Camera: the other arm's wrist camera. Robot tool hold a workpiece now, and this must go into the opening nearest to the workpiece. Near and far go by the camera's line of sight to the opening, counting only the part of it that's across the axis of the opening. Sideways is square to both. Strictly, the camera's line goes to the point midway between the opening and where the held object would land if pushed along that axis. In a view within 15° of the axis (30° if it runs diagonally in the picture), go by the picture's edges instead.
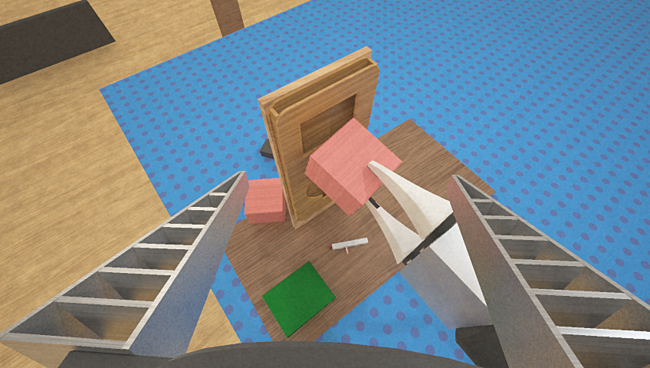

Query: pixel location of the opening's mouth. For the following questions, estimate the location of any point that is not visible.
[329, 126]
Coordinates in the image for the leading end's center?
[327, 146]
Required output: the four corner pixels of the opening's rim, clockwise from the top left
[300, 125], [357, 94], [353, 127], [304, 156]
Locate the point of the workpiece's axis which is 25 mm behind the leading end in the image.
[346, 163]
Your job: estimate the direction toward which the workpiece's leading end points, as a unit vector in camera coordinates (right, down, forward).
[-0.72, -0.69, 0.10]
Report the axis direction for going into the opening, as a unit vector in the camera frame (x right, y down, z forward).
[-0.59, -0.70, 0.40]
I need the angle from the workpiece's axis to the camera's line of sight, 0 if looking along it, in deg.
79
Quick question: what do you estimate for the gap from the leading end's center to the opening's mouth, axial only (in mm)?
11.0
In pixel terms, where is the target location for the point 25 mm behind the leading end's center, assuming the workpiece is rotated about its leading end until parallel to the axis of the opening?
[343, 162]
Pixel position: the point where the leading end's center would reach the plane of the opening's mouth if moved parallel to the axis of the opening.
[321, 139]
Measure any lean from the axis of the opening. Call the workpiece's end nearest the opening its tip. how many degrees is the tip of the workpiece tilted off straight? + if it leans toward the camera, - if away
+18°
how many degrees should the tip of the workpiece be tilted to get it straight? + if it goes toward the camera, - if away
-18°
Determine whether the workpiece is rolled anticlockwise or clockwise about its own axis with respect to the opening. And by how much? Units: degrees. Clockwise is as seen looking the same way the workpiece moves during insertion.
1° clockwise
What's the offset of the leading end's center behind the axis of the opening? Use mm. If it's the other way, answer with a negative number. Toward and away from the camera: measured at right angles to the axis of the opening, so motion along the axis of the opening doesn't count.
5.0
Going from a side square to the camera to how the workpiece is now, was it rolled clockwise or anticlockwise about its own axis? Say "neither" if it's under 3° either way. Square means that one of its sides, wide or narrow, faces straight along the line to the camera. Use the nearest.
clockwise
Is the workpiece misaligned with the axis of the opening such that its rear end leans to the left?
no
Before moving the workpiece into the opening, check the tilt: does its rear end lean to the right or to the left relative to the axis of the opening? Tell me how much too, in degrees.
3° right
